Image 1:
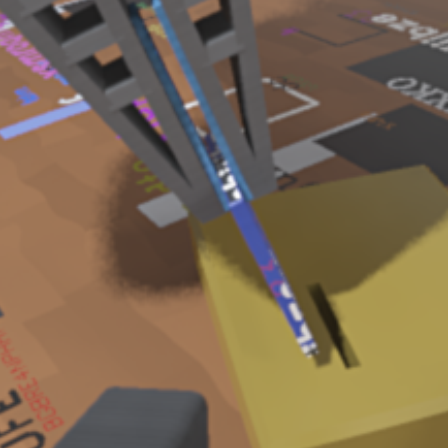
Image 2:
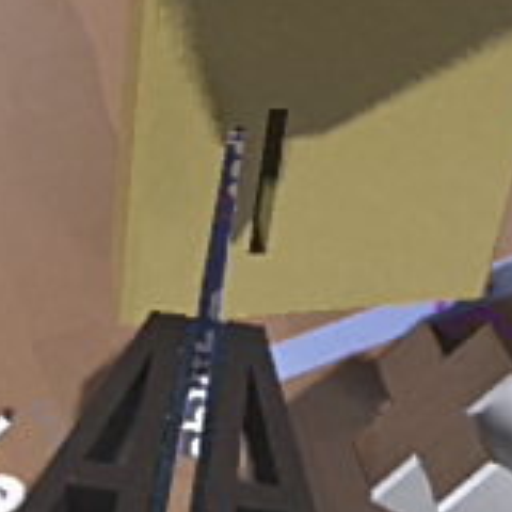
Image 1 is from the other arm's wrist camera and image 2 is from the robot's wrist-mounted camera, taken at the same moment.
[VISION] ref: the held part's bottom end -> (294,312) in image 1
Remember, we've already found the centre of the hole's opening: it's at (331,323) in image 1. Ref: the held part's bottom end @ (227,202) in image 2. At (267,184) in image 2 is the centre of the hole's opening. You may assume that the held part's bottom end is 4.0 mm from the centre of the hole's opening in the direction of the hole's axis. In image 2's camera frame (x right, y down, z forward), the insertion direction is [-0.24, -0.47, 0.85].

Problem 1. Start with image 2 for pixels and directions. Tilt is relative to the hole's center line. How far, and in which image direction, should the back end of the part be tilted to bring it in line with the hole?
15.2° to the right
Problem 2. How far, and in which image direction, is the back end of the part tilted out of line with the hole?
15.2° to the left
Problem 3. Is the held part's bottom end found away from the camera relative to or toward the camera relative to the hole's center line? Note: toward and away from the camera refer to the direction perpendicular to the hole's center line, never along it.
Toward
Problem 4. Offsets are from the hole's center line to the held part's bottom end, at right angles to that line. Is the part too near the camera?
Yes
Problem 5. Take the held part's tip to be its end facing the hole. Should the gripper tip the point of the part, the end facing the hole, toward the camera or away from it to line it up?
Toward the camera
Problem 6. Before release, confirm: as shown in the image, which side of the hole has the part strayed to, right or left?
Left
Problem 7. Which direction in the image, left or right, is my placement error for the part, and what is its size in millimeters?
Left, 6 mm
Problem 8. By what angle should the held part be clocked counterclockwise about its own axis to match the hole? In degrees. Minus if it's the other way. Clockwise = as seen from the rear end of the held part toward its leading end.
+0.5
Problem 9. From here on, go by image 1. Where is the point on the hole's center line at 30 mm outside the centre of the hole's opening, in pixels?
(324,175)
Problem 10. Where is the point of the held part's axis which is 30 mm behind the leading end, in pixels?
(225,175)
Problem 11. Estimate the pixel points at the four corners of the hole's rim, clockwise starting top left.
(305,285), (319,282), (361,365), (346,369)
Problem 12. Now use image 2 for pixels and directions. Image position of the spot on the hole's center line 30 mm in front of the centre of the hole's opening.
(327,339)
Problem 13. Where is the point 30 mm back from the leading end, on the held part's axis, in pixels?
(201,363)
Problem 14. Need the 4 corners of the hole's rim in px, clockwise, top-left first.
(268,109), (288,108), (266,254), (247,255)
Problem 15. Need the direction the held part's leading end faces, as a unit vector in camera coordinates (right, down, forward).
[0.04, -0.43, 0.90]
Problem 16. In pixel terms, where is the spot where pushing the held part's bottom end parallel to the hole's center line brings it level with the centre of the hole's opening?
(221,184)
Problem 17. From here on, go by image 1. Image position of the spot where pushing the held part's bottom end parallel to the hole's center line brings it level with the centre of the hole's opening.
(295,330)
